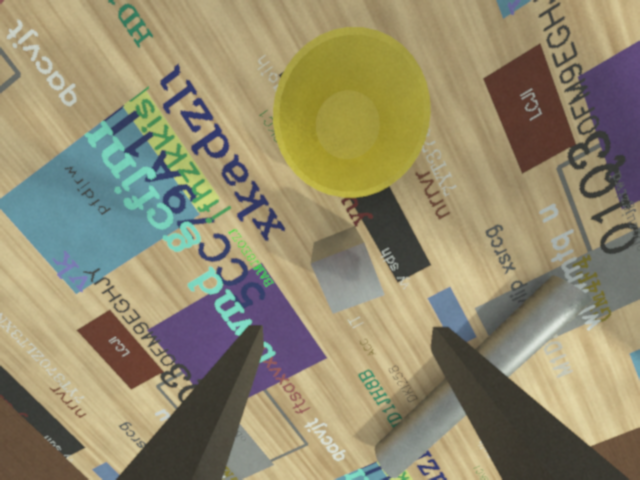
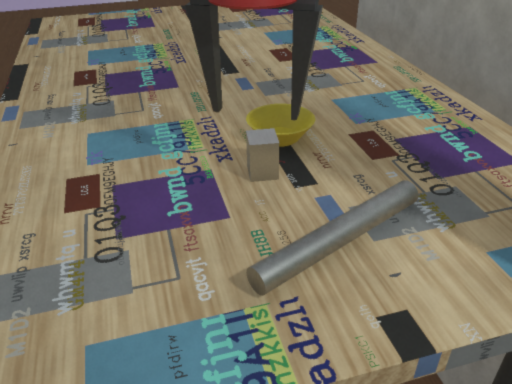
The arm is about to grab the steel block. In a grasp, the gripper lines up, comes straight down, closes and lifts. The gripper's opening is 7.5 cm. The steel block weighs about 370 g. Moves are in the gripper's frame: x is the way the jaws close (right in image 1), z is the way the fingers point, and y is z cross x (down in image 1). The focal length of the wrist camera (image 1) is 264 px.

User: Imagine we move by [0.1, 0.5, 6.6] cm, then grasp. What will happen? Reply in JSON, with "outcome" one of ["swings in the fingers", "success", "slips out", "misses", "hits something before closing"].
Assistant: {"outcome": "slips out"}

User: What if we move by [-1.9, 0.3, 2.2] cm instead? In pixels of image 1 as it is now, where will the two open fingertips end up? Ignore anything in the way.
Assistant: [237, 315] and [378, 316]

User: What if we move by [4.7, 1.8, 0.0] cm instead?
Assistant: [366, 371] and [531, 373]
